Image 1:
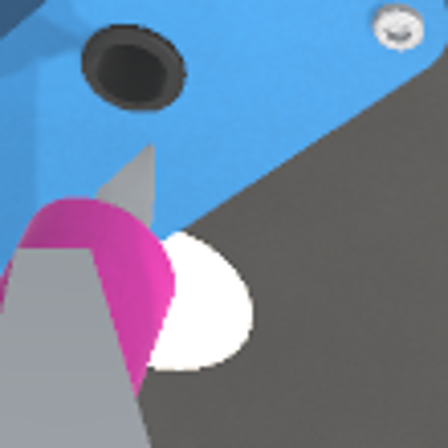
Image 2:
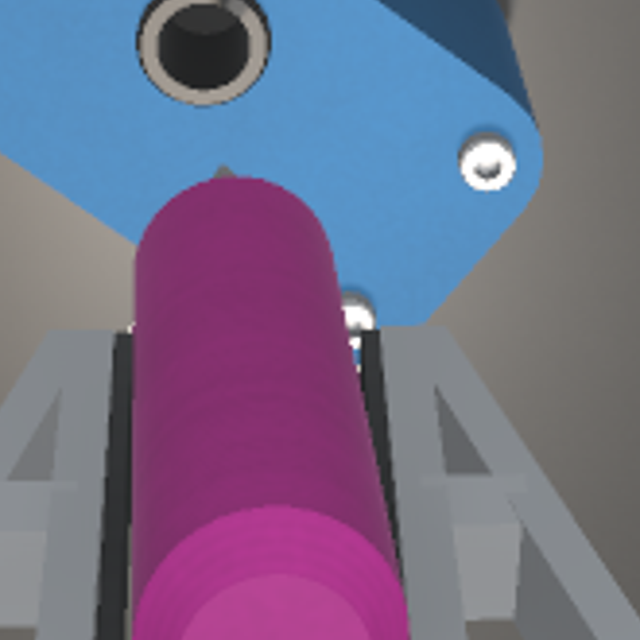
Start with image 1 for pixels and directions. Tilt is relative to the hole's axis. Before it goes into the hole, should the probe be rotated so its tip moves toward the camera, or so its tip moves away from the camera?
It should be rotated so its tip moves toward the camera.

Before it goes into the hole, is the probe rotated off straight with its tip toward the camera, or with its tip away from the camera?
It's rotated with its tip away from the camera.

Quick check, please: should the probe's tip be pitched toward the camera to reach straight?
Yes

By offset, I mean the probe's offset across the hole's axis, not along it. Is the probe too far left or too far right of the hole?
right

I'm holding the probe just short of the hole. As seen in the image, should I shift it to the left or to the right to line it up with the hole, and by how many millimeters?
To the left, 3.7 mm

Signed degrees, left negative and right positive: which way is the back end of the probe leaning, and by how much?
-7°

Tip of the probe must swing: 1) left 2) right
1

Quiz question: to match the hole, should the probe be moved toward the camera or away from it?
Away from it
